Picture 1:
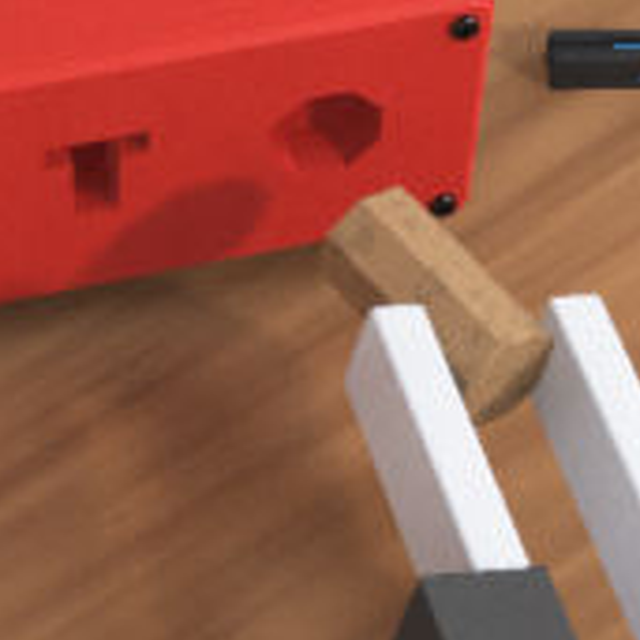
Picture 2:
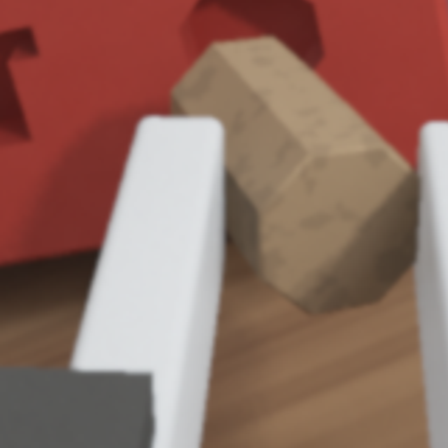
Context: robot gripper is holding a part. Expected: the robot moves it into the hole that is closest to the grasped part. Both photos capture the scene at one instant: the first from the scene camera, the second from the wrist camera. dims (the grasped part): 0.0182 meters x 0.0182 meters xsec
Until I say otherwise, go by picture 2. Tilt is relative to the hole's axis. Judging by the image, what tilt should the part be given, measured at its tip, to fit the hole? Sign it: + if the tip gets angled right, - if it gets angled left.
19.6°
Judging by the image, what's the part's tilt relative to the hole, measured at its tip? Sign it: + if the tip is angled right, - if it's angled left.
-19.6°
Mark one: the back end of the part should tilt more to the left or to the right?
left
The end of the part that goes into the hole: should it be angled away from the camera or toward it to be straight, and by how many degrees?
Toward the camera, 6.7°
